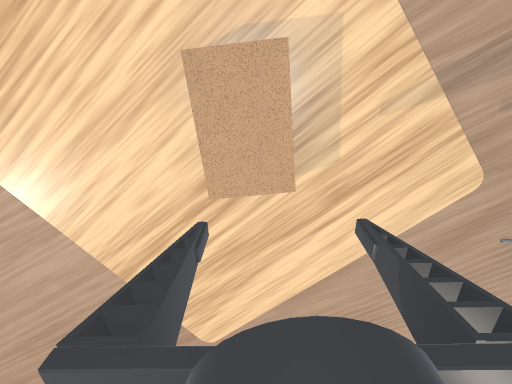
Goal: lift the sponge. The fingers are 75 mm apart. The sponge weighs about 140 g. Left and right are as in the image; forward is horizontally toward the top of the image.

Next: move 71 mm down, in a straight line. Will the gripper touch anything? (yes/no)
yes

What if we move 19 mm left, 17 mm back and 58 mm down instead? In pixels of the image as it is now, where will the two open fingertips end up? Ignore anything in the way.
(198, 206) and (299, 204)

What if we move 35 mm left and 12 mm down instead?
(149, 215) and (283, 213)

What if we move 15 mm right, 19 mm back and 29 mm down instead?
(242, 229) and (359, 227)
